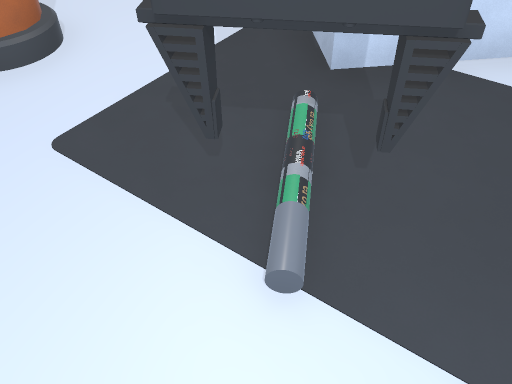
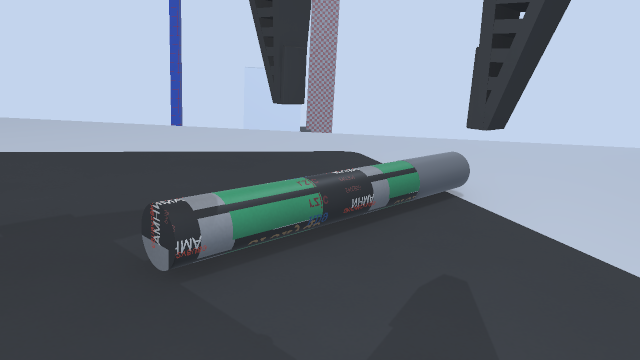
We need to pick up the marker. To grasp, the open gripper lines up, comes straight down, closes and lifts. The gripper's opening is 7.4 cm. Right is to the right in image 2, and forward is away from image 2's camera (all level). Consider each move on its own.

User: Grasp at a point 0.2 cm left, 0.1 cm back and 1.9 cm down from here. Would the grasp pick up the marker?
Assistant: No

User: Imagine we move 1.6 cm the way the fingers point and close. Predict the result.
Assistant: The fingers miss it, and close on air.

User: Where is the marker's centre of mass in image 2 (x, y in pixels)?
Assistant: (352, 192)

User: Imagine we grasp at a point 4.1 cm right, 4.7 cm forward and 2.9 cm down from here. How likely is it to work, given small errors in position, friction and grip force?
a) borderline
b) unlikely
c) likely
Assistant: c

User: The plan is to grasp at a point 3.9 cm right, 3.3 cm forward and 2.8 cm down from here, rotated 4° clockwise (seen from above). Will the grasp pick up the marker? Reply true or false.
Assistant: true

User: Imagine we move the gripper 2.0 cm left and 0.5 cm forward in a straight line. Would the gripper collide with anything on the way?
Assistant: No

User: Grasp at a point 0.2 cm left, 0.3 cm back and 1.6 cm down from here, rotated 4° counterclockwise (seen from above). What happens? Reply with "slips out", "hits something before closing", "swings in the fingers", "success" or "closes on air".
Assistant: closes on air

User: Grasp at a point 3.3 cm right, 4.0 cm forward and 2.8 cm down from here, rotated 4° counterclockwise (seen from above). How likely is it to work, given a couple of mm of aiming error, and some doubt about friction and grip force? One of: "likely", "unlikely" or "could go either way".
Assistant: likely

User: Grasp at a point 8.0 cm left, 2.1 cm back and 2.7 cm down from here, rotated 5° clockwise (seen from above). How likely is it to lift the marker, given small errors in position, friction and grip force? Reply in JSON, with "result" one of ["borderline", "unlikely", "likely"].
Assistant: {"result": "unlikely"}

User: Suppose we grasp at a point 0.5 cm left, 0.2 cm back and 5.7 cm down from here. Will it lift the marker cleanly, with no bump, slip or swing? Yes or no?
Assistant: No
